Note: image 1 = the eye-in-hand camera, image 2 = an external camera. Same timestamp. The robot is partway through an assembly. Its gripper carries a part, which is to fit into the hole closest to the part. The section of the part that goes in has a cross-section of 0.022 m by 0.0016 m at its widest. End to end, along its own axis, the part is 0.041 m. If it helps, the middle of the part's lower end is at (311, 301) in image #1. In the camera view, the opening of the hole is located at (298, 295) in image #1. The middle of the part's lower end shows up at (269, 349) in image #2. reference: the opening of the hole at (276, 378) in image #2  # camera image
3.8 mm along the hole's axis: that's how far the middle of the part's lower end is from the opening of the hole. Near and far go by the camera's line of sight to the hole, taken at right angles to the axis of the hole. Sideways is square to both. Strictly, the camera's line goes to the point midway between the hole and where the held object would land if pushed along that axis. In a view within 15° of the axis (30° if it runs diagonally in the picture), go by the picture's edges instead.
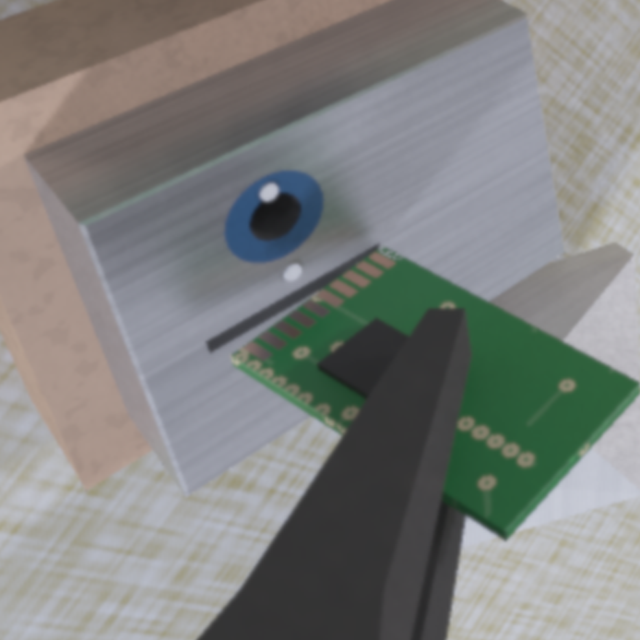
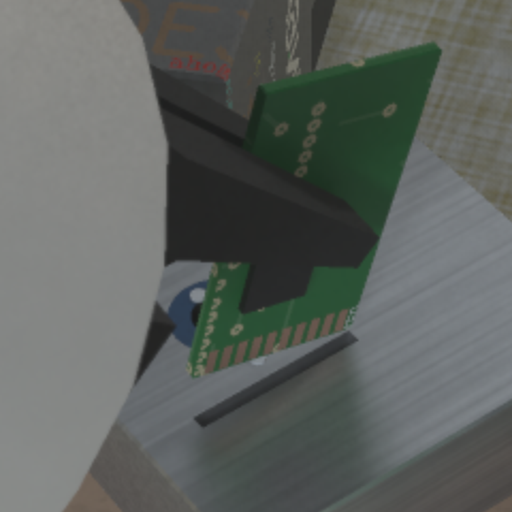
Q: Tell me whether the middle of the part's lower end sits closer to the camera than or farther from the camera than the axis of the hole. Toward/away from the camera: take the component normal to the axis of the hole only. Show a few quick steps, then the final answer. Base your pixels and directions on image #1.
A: Image #1: leading end at (311, 301), hole at (298, 295)
Image #2: leading end at (269, 349), hole at (276, 378)
Let g be the gap along the axis, d the offset away from image #1's camera, and s the offset to the right in image #1
s ≈ 0.5 mm
In image #1 it looks 1.5 mm out along the axis: 0.66 g + 0.75 d = 1.5
In image #2 it looks 3.4 mm out along the axis: 0.65 g - 0.45 d + 0.62 s = 3.4
Solving: g = 3.8 mm, d = -1.4 mm
So: closer
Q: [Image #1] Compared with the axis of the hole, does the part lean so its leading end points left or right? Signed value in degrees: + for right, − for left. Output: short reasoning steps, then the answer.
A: Leading end at (311, 301)
30 mm back along its center line: (498, 410)
If it were straight, that would be at (446, 436)
The difference has a component of 55.6 px right
At about 10.44 px/mm, that's 55.6 / 10.44 = 5.3 mm
Its back end leans asin(5.3 / 30) = 10° that way, so its leading end points left
So: -10
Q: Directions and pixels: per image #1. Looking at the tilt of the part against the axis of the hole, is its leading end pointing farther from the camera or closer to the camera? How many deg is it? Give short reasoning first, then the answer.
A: If it were straight, the part would be seen about 42° from end-on
It's seen about 51° from end-on
Its back end leans 51 - 42 = 9° farther from the camera, so its leading end points closer to the camera
So: closer, 9°
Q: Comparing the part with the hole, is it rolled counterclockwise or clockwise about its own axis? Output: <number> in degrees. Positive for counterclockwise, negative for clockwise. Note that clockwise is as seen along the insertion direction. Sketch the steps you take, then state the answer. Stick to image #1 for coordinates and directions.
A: Across its leading end, its midline runs from (230, 359) to (382, 249)
Matched to the hole, that would run from (231, 363) to (382, 245)
So it's rolled about 3° clockwise
So: -3
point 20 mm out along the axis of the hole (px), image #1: (381, 378)
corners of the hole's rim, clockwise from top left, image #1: (205, 341), (379, 242), (382, 254), (209, 353)
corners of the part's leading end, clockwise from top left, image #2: (185, 370), (343, 320), (350, 329), (192, 380)
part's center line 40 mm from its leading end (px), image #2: (349, 76)
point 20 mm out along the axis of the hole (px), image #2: (273, 259)
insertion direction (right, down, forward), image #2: [0.05, 0.62, 0.78]
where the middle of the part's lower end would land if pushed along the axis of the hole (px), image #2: (270, 371)
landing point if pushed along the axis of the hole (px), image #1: (296, 286)
